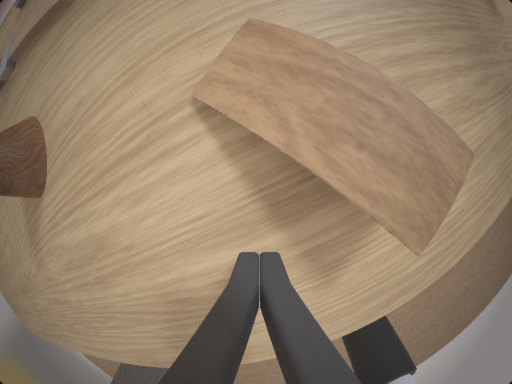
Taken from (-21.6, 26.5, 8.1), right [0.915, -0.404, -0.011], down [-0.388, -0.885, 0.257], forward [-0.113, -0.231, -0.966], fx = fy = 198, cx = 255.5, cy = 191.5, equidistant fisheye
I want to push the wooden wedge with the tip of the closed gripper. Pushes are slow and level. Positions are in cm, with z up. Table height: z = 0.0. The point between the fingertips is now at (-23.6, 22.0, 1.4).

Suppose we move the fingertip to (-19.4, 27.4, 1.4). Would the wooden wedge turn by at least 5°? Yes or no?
Yes
